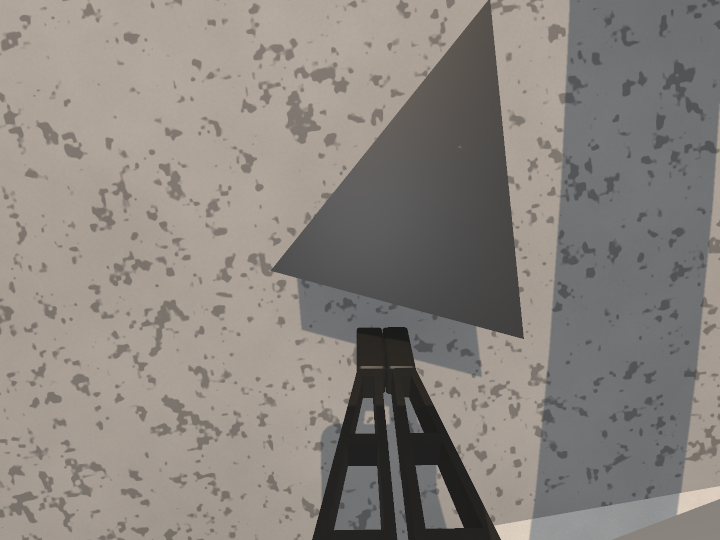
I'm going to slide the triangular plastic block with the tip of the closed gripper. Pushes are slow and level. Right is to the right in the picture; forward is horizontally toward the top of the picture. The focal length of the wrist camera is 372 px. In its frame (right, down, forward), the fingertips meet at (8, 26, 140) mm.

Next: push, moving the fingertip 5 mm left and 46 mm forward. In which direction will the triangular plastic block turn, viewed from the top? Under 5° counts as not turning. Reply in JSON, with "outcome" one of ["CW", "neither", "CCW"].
{"outcome": "CW"}
